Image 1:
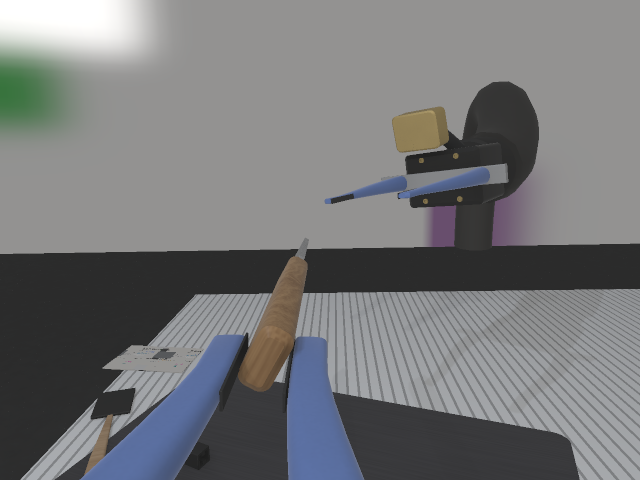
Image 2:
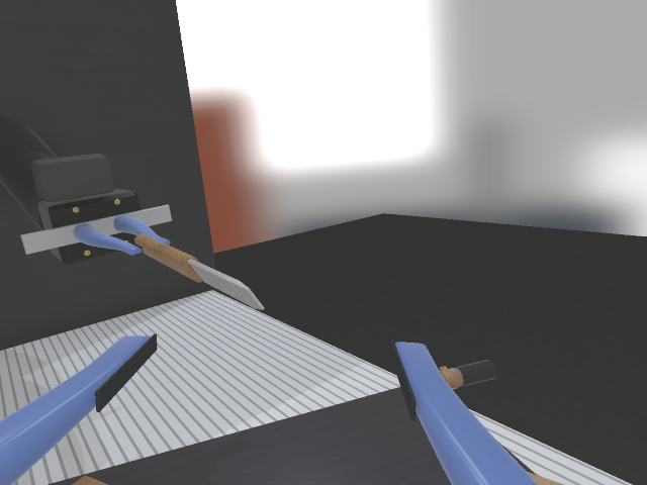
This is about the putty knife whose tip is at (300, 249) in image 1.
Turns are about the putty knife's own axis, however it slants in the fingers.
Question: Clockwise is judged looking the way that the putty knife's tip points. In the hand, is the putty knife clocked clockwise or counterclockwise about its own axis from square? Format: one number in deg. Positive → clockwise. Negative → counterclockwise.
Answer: 27
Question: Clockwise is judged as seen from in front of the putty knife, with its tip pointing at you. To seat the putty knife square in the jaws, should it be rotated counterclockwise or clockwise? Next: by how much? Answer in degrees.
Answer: clockwise, 27°
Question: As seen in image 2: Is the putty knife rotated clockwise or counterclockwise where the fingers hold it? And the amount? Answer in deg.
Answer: counterclockwise, 27°
